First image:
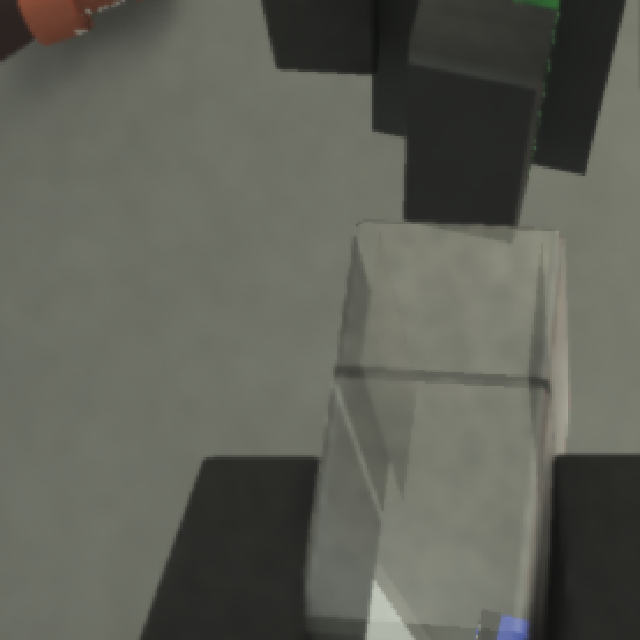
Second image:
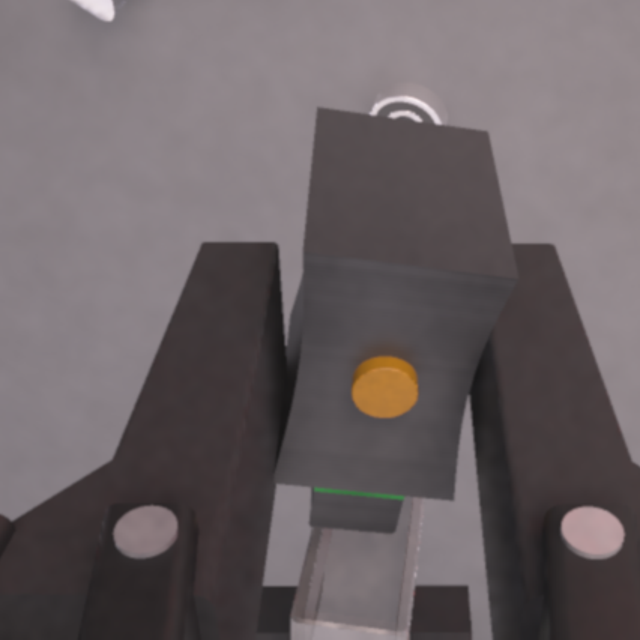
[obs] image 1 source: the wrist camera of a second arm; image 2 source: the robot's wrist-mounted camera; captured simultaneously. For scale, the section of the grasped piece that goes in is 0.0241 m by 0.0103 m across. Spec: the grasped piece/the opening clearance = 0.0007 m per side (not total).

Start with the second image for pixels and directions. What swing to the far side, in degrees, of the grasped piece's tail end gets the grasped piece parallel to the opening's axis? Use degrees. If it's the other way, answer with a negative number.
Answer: +1

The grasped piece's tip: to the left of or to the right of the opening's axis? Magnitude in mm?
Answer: 2.2 mm left

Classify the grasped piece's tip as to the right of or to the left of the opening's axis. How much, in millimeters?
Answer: 2.2 mm left

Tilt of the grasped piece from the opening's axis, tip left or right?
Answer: Left

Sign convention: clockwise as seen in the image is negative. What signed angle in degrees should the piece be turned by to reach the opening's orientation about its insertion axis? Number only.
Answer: -8

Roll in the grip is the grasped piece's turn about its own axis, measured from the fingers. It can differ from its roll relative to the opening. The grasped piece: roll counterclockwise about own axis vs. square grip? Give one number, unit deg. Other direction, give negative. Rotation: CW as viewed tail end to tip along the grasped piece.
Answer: +1

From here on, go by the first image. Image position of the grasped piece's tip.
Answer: [464, 160]

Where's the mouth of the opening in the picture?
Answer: [472, 320]

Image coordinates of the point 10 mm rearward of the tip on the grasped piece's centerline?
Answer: [488, 60]

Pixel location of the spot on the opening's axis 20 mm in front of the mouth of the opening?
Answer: [497, 107]

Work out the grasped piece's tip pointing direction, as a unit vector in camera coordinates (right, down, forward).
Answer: [-0.20, 0.93, -0.31]

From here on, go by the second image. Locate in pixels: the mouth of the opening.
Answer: [364, 539]

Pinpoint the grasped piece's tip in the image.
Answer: [352, 460]

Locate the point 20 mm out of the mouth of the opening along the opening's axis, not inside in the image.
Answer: [371, 431]

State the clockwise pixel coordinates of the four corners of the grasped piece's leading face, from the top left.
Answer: [318, 396], [388, 404], [391, 534], [310, 526]

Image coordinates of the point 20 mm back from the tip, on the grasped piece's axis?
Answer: [376, 341]

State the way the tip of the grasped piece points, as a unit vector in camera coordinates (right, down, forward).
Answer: [-0.17, 0.80, 0.57]

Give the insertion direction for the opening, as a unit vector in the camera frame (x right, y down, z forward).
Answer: [-0.07, 0.82, 0.57]

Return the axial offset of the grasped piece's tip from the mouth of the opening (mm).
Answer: 14.6

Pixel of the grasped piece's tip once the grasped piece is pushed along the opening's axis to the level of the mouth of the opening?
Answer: [348, 537]

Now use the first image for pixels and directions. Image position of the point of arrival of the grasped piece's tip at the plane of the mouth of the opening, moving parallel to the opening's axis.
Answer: [444, 318]

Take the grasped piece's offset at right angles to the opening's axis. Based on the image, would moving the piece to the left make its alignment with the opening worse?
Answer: Yes

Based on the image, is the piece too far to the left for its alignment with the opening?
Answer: Yes
